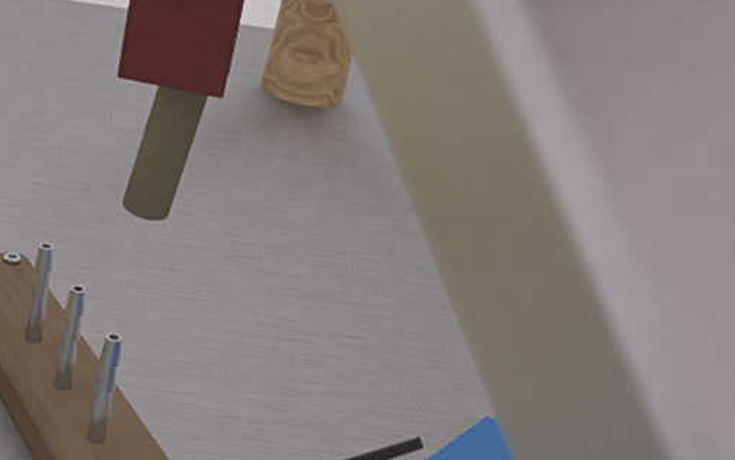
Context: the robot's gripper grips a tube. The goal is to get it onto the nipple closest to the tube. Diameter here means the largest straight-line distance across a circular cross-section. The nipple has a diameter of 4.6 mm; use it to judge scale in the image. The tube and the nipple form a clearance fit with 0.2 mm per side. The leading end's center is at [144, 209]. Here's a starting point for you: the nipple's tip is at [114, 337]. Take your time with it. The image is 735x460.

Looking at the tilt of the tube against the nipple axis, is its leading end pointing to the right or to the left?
Left
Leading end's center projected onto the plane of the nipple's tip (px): [124, 322]
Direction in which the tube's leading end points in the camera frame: [-0.26, 0.86, 0.45]
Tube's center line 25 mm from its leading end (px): [179, 101]
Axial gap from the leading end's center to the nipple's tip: 27.9 mm

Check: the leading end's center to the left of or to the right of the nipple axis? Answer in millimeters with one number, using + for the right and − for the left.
1.6

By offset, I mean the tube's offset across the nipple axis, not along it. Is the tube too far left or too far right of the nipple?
right

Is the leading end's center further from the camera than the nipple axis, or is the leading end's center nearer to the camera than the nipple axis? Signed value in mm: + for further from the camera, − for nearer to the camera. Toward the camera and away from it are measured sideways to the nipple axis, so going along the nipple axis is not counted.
7.1

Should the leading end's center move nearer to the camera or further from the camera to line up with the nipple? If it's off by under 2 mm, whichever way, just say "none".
Nearer
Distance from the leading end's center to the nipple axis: 7.3 mm
